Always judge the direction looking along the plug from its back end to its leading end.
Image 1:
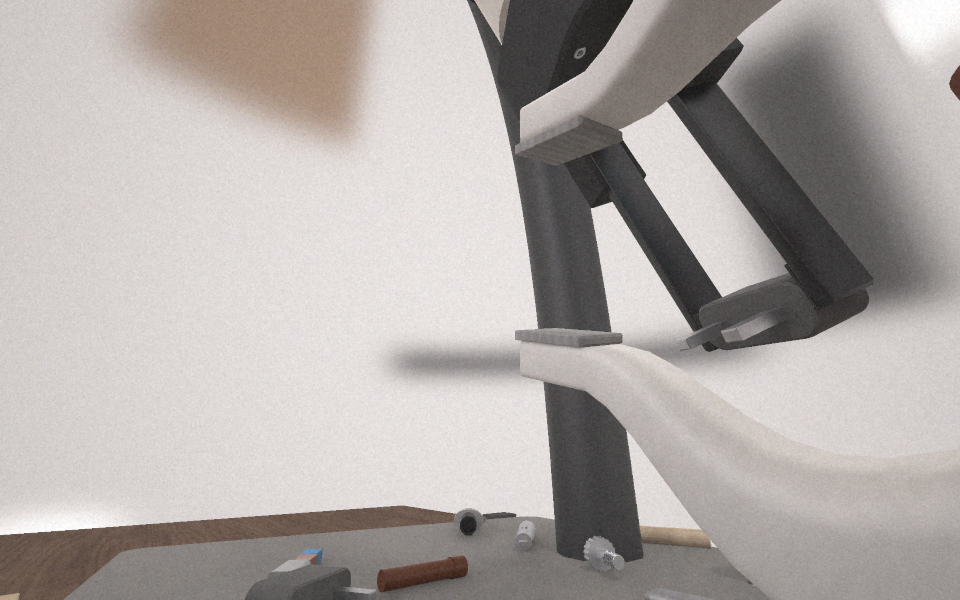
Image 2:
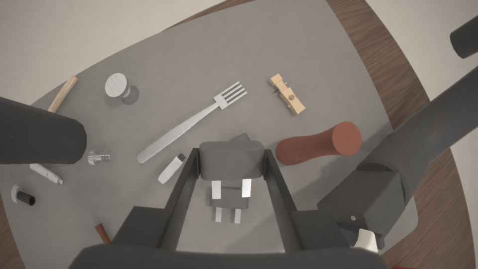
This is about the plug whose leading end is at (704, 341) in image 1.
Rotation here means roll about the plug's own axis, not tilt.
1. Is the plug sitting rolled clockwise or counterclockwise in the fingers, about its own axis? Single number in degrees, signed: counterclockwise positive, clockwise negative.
9

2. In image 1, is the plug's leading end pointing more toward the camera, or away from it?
Toward

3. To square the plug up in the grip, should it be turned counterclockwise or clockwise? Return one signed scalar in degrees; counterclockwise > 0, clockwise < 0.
-9
